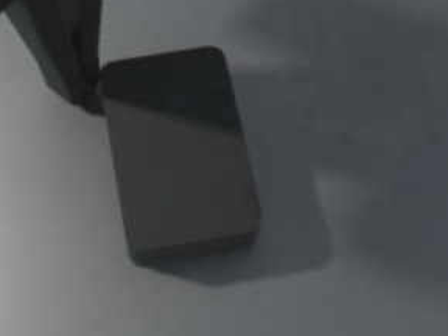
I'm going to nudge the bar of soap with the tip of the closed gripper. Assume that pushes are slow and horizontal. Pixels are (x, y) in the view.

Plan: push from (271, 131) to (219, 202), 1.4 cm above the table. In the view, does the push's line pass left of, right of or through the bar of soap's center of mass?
Right of it

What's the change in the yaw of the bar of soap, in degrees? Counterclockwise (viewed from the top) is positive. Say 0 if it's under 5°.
-28
